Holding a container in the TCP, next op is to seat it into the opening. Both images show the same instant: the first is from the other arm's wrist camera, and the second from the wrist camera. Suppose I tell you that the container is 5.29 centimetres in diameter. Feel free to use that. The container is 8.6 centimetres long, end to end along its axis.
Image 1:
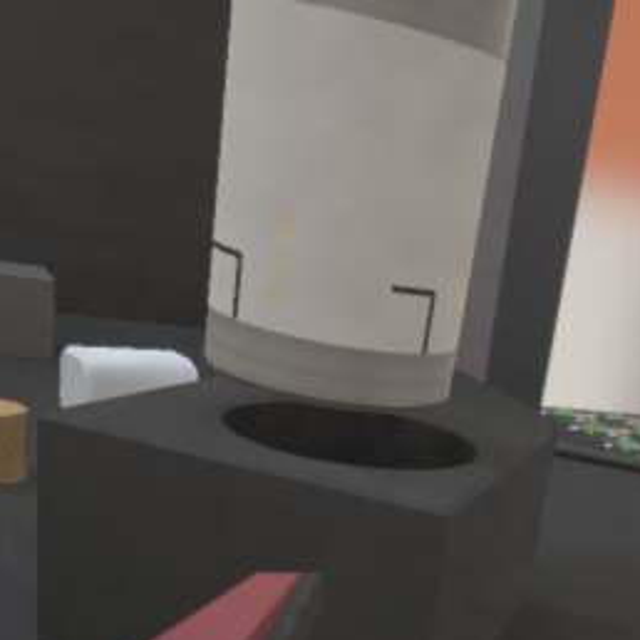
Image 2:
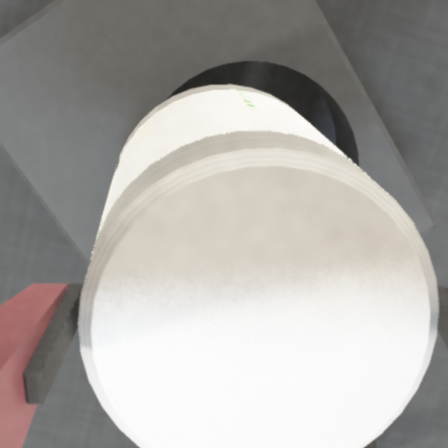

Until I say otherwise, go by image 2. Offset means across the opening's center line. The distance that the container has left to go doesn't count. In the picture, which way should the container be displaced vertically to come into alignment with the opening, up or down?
Up
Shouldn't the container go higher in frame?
Yes
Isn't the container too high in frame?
No
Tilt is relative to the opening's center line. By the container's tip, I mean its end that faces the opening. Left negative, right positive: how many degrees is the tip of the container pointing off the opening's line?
-2°
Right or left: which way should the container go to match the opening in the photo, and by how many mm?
Right, 7 mm
